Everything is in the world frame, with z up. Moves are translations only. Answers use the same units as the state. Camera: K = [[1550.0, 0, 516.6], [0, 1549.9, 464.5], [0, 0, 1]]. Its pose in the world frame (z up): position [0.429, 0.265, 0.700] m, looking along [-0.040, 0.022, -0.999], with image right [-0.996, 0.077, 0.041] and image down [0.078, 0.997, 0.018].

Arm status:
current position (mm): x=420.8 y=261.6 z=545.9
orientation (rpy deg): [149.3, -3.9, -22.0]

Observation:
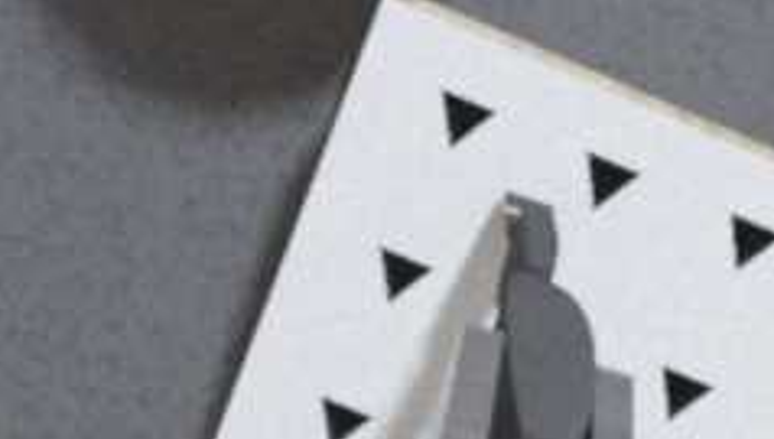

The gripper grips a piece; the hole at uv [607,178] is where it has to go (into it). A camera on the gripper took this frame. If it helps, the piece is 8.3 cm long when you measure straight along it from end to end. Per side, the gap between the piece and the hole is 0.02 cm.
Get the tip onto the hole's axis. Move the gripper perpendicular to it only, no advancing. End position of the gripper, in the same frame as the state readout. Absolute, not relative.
x=409.3 y=258.4 z=547.8
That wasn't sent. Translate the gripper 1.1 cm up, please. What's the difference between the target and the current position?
x=0.0 y=0.0 z=11.0
